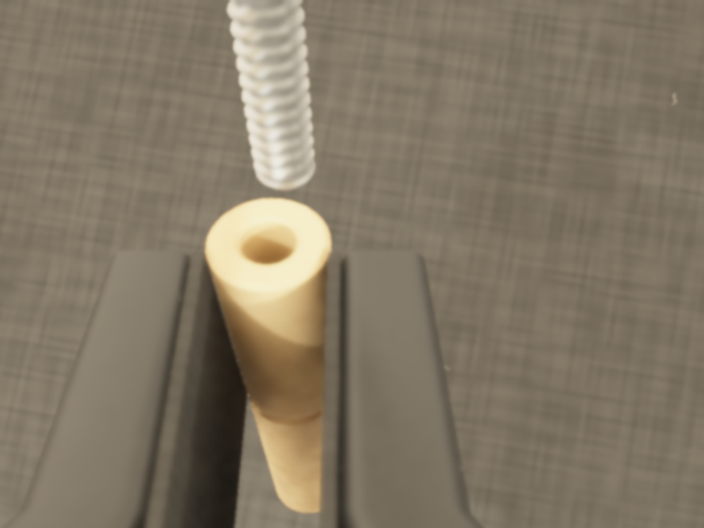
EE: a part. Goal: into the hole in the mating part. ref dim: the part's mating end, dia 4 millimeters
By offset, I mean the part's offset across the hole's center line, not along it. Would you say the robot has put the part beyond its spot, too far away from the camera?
No
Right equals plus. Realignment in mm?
-2 mm
